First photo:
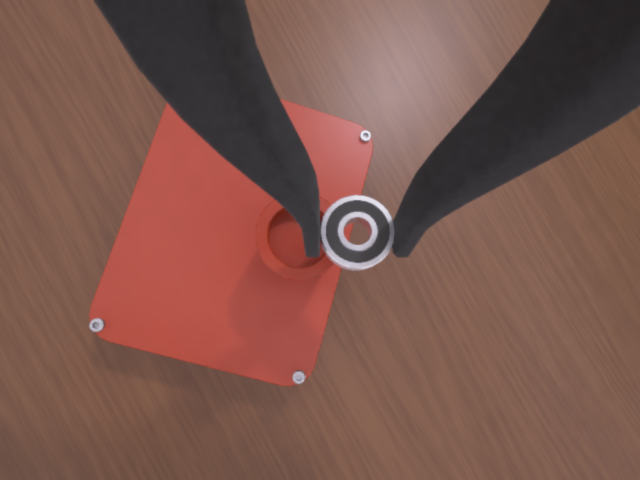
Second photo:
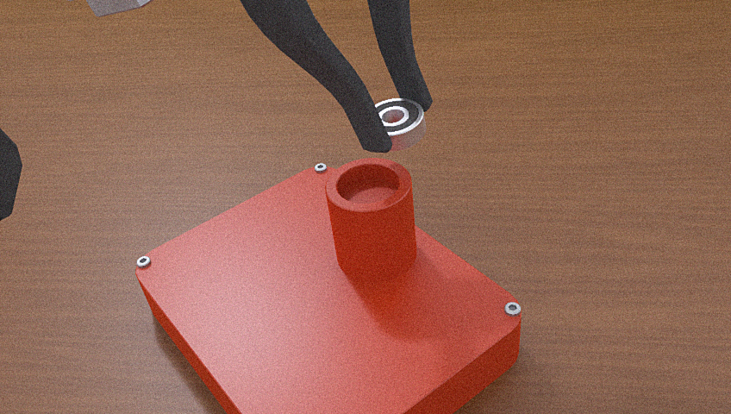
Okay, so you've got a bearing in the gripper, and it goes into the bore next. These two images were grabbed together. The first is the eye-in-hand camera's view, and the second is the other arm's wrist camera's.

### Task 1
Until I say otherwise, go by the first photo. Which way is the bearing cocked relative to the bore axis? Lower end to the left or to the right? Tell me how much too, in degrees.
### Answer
Right, 5.9 deg
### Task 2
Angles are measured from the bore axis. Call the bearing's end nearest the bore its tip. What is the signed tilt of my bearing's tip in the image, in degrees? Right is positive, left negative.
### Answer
5.9°
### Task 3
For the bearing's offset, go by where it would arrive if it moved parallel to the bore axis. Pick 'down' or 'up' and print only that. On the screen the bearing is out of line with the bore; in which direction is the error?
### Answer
down
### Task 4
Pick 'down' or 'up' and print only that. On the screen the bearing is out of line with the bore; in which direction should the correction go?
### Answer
up
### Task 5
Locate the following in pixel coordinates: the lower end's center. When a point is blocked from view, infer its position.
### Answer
(355, 235)
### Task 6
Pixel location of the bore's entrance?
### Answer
(300, 234)
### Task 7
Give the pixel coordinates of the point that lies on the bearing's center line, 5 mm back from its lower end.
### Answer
(357, 232)
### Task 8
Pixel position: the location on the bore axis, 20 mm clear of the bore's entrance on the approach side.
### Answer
(302, 223)
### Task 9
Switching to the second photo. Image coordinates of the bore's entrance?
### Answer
(368, 182)
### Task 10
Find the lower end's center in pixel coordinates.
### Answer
(396, 132)
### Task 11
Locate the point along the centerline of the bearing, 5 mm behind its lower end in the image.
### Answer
(393, 120)
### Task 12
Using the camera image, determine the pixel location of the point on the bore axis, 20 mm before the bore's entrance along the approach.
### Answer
(362, 134)
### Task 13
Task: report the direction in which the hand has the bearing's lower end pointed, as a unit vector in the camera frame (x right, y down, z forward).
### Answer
[0.19, 0.72, 0.67]
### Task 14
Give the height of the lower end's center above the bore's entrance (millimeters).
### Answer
11.9 mm
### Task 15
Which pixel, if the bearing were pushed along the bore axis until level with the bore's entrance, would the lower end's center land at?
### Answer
(398, 160)
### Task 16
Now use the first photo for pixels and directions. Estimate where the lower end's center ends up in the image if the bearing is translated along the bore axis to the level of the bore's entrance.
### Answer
(347, 240)
